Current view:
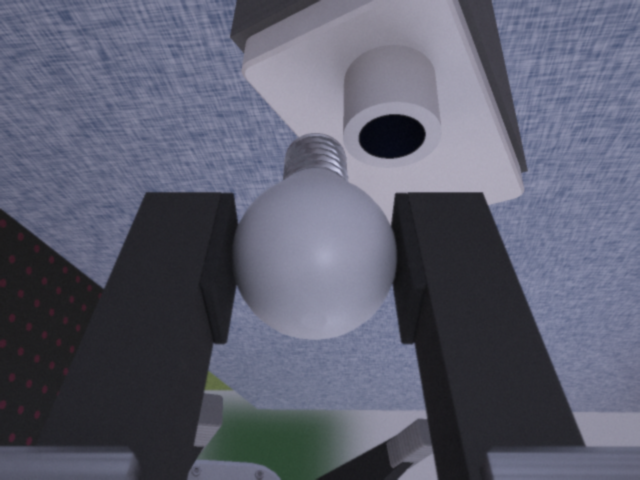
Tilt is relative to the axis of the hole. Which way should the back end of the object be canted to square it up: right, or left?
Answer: It should be canted left.
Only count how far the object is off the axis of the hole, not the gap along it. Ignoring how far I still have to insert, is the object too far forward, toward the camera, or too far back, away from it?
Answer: It's too far back.
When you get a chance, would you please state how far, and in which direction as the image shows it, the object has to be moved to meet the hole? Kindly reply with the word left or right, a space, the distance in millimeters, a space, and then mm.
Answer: right 14 mm
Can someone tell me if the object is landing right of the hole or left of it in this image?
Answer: It's landing left of it.
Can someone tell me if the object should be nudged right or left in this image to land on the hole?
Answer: It should be nudged right.
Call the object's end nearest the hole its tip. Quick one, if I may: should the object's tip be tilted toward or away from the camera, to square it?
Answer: Toward
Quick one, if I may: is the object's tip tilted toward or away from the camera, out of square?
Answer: Away
